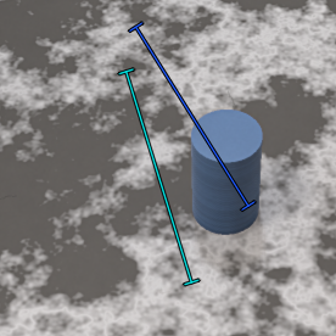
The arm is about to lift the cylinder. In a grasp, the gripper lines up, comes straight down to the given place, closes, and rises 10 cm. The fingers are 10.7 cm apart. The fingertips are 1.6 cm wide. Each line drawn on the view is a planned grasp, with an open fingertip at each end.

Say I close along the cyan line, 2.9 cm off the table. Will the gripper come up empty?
Yes.
